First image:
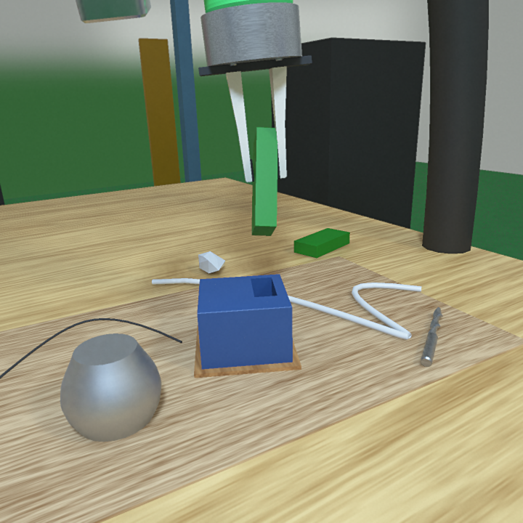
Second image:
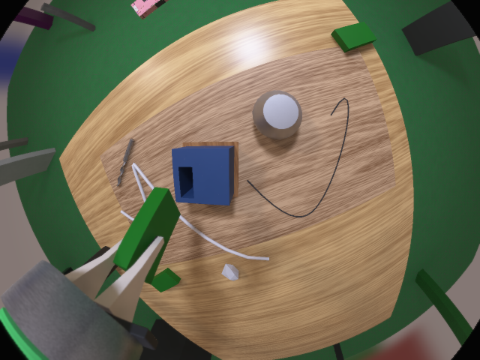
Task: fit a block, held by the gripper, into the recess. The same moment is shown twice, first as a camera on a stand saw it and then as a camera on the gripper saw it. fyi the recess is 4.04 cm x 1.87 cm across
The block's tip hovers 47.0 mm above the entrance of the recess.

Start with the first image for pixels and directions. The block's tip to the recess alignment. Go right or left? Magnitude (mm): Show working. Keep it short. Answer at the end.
Tip at [263, 231], recess at [263, 286]
Gap along the axis ≈ 47.0 mm
Pushed straight in, it lands at [265, 283]
Its miss has a component of 1.7 px right
Scale that way ≈ 1.17 px/mm
Offset = 1.7 / 1.17 = 1.5 mm
=> left, 1.5 mm

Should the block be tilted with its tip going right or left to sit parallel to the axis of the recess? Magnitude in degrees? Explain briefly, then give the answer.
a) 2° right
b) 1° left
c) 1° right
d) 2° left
Tip at [263, 231]
50 mm back along its center line: [264, 173]
If it were straight, that would be at [261, 170]
The difference has a component of 2.6 px right
At about 1.22 px/mm, that's 2.6 / 1.22 = 2.1 mm
Its tail end leans asin(2.1 / 50) = 2° that way, so its tip points left
=> a

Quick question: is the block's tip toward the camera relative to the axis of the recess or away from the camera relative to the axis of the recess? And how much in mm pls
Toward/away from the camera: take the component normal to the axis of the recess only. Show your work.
The first image: tip at [263, 231], recess at [263, 286]
The second image: tip at [168, 201], recess at [186, 182]
Let g be the gap along the axis, d the offset away from the first image's camera, and s the offset to the right in the first image
s ≈ 1.5 mm
In the first image it looks 45.9 mm out along the axis: 0.92 g + 0.39 d = 45.9
In the second image it looks 4.2 mm across the axis (down is positive): 0.77 d - 0.64 s = 4.2
Solving: g = 47.1 mm, d = 6.7 mm
=> away, 6.7 mm

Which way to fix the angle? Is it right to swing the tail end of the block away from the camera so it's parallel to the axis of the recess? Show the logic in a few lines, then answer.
If it were straight, the block would be seen about 74° from end-on
It's seen about 102° from end-on
Its tail end leans 102 - 74 = 28° away from the camera, so its tip points toward the camera
=> no
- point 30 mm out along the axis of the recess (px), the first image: [262, 253]
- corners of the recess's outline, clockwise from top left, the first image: [250, 278], [271, 277], [277, 295], [254, 297]
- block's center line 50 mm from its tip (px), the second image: [146, 242]
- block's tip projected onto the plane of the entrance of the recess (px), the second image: [185, 187]
